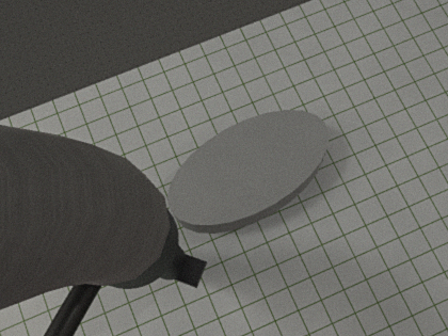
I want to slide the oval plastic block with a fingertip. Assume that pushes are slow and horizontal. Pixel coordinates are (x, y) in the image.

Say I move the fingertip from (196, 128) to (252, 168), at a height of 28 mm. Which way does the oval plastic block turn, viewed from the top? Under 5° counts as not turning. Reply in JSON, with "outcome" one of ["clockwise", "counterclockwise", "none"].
{"outcome": "none"}
